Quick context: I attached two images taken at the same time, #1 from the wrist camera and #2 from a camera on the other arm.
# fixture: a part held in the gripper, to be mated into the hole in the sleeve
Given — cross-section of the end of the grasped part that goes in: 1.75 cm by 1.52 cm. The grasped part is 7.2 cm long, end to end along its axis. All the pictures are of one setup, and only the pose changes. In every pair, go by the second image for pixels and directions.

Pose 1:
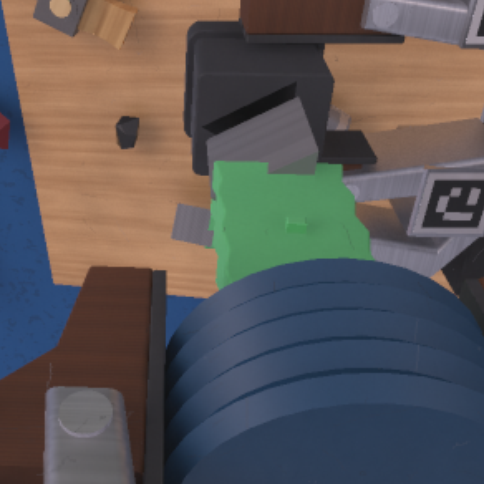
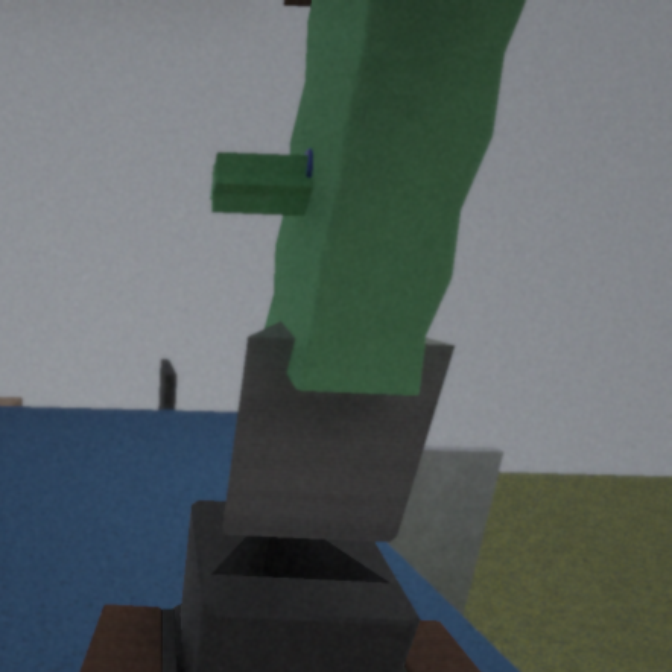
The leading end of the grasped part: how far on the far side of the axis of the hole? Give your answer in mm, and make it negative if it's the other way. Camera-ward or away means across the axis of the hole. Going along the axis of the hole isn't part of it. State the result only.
0.0
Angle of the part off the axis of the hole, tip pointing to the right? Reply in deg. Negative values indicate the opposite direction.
0
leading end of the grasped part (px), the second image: (297,515)

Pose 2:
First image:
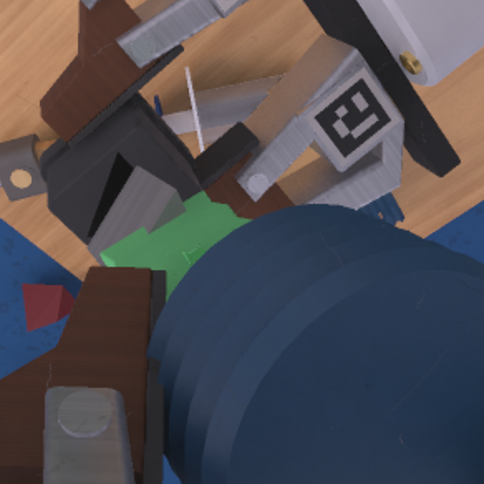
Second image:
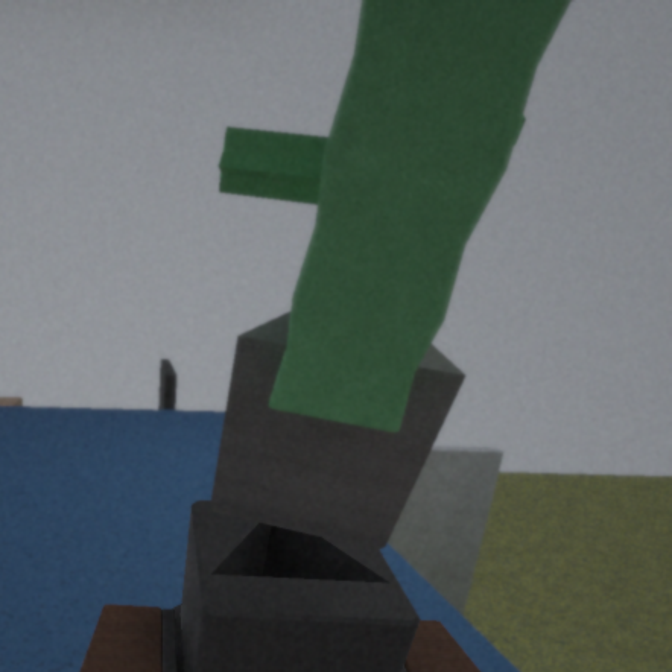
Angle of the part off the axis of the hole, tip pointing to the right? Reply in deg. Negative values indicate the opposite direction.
-4
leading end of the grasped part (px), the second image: (299,500)

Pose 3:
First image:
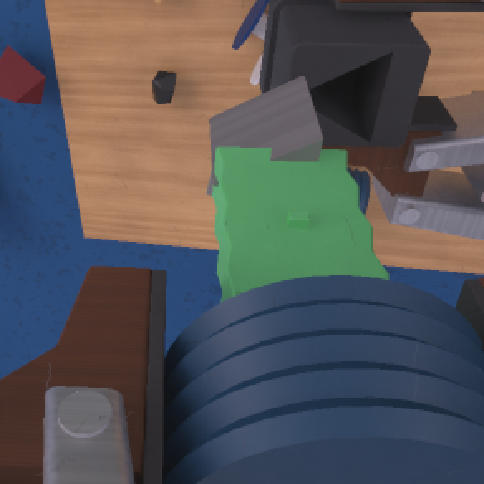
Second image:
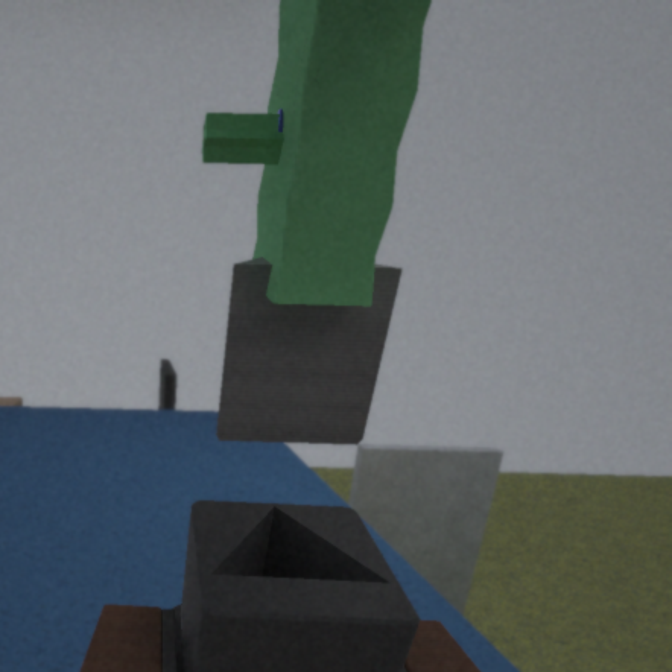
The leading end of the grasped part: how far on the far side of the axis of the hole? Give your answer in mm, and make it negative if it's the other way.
15.9
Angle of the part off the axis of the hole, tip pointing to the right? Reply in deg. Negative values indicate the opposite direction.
1
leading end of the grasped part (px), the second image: (280,428)
